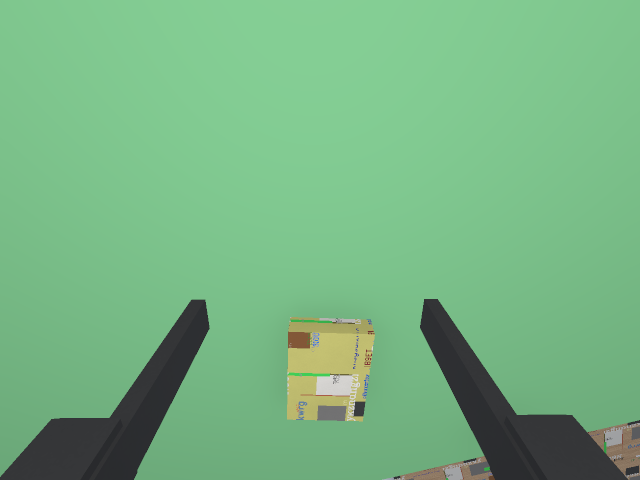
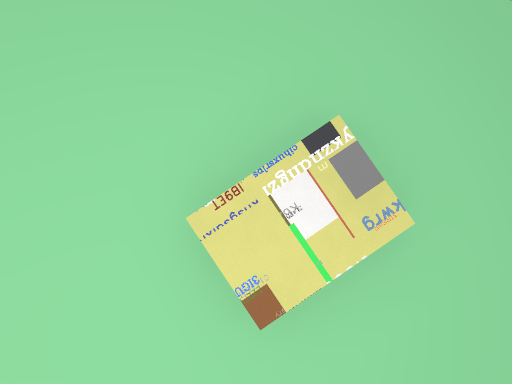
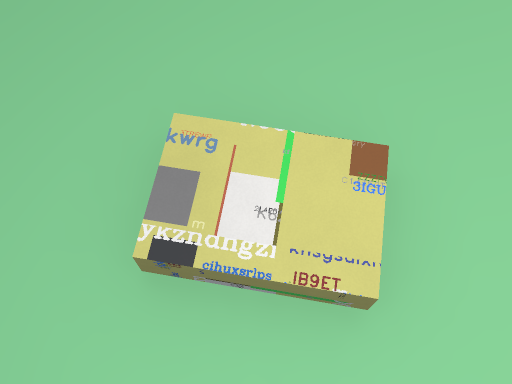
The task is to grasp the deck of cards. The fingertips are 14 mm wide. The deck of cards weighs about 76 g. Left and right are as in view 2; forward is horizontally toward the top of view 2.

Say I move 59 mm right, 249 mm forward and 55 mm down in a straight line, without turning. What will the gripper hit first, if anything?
Nothing
